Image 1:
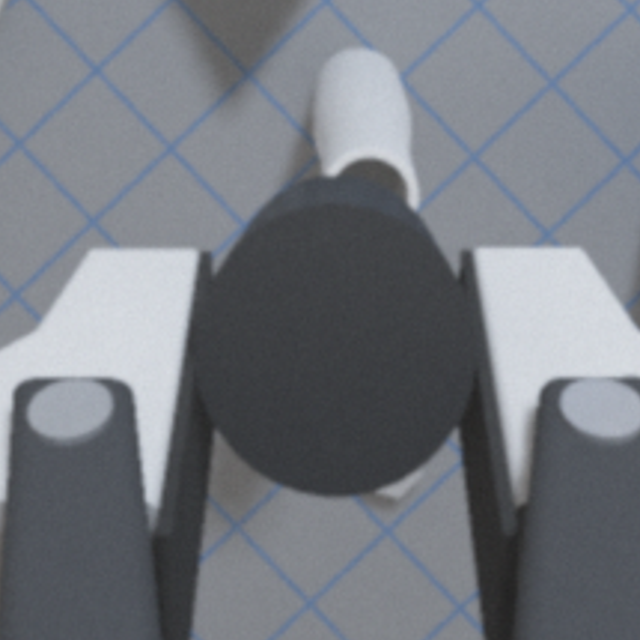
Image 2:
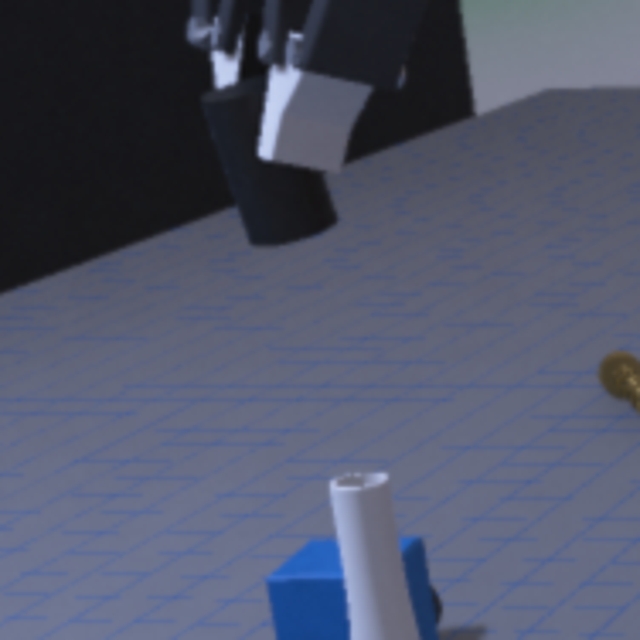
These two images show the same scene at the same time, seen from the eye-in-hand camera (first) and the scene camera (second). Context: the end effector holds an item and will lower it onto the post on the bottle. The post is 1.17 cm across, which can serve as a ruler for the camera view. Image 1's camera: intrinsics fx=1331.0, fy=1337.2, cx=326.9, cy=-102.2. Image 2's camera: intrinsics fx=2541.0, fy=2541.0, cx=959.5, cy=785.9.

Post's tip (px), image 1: [369, 197]
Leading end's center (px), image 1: [337, 281]
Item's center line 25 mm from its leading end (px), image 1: [335, 340]
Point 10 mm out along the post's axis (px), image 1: [371, 219]
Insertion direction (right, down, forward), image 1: [0.01, -0.02, 1.00]
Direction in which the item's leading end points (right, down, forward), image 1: [0.01, 0.14, 0.99]
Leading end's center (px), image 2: [294, 232]
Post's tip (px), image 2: [359, 480]
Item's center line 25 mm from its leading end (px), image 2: [250, 100]
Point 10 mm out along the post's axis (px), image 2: [351, 431]
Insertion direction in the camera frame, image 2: [0.07, 0.92, 0.39]
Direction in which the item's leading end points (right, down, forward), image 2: [0.20, 0.86, 0.46]
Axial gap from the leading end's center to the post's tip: 50 mm
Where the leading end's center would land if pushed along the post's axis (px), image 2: [337, 490]
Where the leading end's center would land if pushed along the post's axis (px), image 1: [336, 149]
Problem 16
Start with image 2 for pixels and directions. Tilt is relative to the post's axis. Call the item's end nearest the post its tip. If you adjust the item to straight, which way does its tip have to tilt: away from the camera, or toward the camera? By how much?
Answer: Toward the camera, 3 degrees
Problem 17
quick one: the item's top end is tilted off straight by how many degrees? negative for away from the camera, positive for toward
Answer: +3°
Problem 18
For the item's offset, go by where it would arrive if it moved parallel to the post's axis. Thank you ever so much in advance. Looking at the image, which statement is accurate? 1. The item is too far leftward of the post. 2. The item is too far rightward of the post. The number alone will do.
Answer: 1
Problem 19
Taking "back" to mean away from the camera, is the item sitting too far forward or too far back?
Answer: too far forward
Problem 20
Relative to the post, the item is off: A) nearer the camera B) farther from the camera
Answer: A
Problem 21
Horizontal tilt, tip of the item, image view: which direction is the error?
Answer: Right
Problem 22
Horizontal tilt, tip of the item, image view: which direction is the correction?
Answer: Left
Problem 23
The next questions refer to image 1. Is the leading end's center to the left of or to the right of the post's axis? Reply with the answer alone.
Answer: Left
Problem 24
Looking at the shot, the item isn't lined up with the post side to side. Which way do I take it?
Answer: Right
